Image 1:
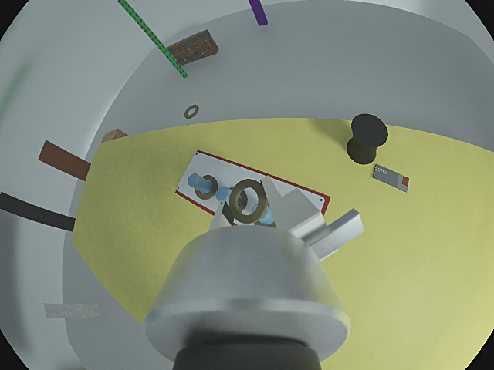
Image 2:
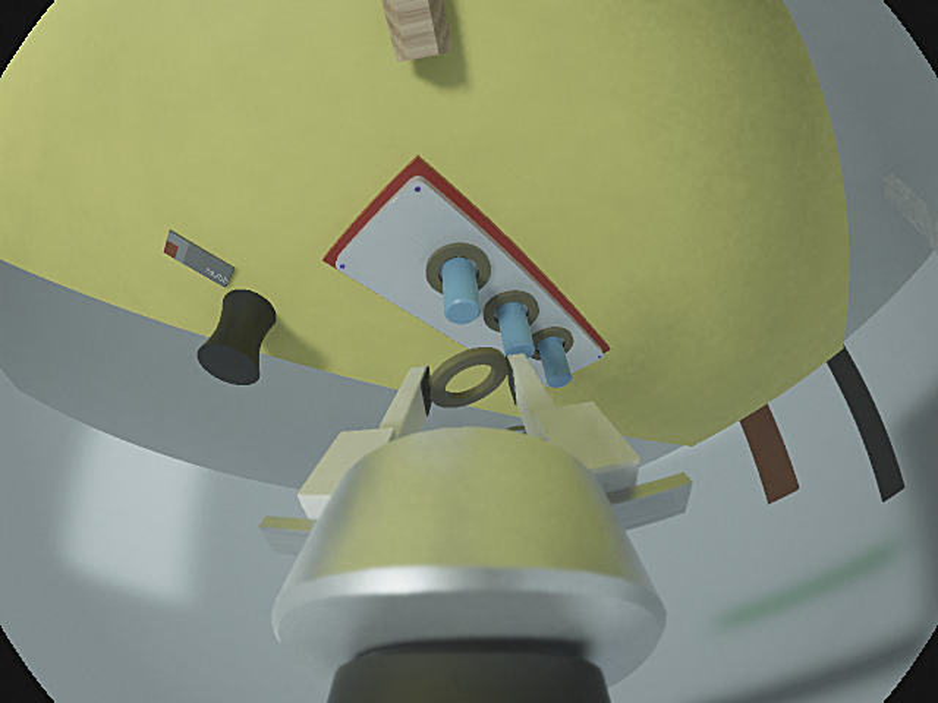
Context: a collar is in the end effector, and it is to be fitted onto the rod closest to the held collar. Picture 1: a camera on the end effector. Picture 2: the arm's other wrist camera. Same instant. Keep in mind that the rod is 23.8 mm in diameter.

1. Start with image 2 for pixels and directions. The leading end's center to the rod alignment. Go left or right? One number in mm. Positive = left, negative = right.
-1

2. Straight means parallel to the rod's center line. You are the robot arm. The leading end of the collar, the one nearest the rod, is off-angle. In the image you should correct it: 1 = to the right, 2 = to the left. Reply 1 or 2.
1

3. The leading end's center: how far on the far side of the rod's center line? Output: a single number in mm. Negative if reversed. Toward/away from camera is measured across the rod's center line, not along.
2

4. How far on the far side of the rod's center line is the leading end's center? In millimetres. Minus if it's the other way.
2
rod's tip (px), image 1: (260, 211)
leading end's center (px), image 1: (248, 201)
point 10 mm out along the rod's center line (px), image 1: (258, 209)
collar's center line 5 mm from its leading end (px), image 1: (246, 201)
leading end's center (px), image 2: (467, 376)
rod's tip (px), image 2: (462, 313)
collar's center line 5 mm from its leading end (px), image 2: (470, 382)
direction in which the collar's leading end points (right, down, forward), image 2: [-0.39, -0.72, 0.57]
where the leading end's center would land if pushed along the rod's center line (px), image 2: (461, 315)
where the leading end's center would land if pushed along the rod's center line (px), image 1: (260, 209)
